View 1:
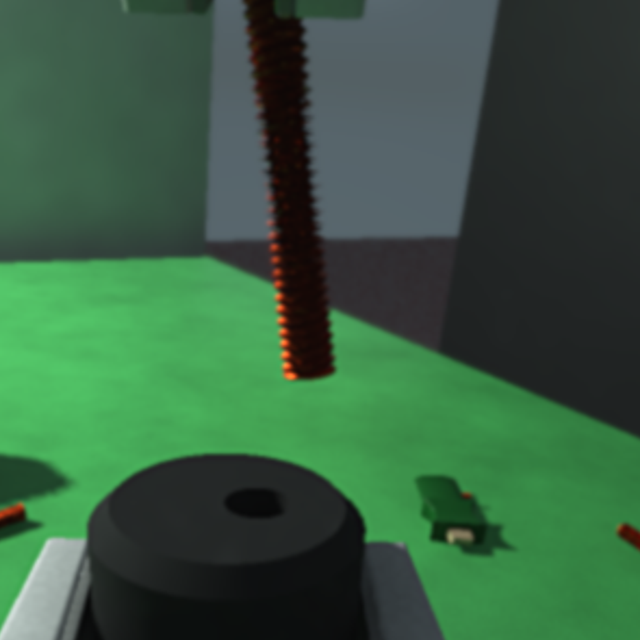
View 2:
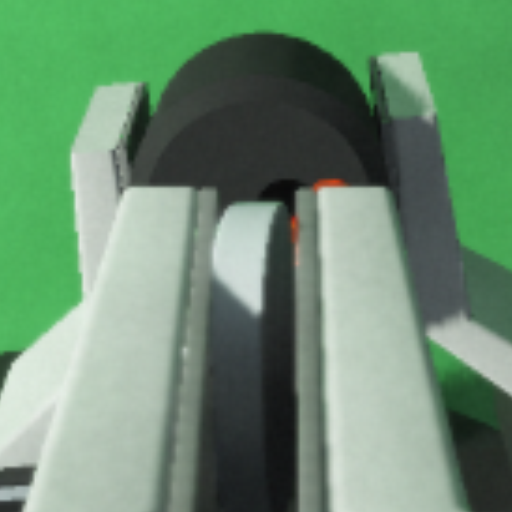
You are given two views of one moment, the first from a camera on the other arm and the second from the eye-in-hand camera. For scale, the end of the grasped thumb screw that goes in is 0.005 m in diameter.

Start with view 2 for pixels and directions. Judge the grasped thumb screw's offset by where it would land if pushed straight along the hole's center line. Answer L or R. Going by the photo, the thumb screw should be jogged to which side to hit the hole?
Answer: L
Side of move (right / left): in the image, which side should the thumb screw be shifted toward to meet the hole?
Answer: Left
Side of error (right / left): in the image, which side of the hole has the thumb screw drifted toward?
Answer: Right
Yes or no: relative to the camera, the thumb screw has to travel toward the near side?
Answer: No
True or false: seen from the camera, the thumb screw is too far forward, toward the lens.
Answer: True
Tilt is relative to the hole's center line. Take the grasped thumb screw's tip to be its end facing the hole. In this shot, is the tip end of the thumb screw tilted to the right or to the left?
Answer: It's tilted to the right.
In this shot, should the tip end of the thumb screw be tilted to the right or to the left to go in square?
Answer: It should be tilted to the left.
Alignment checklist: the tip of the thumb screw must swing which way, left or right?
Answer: left
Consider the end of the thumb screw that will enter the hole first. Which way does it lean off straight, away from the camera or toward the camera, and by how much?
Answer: Away from the camera, 4°
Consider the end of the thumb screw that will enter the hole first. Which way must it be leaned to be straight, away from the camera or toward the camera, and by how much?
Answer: Toward the camera, 4°
